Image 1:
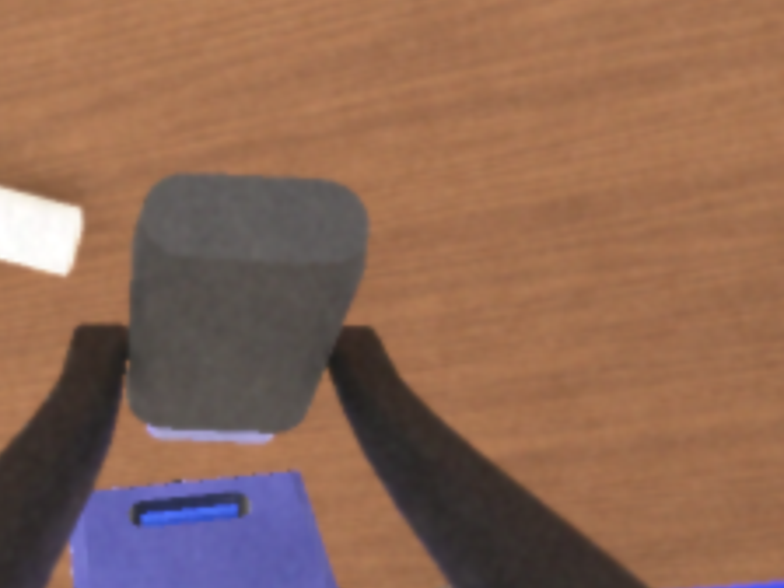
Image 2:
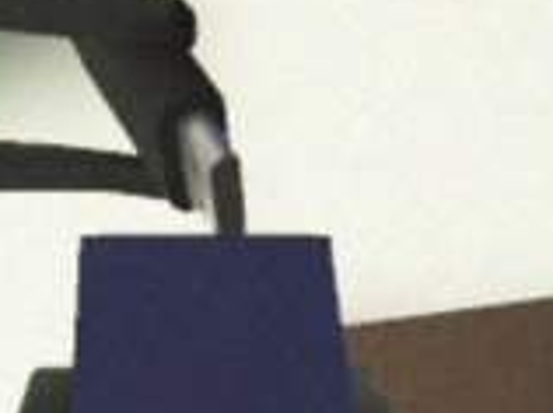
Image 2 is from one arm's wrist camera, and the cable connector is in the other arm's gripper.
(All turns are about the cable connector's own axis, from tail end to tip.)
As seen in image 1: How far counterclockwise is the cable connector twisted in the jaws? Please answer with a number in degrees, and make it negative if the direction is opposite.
-1
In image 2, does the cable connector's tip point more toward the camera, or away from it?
Toward
